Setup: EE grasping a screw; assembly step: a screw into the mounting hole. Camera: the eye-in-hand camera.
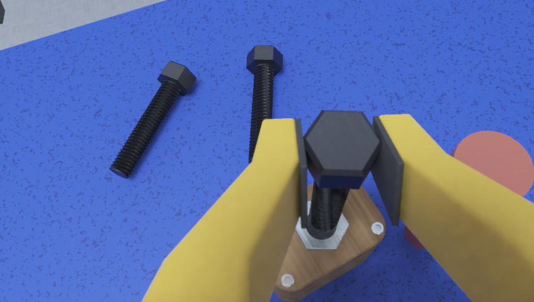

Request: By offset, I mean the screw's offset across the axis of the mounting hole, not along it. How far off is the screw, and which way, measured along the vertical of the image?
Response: 1.1 mm toward the bottom
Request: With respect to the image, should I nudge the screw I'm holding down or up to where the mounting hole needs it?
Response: up
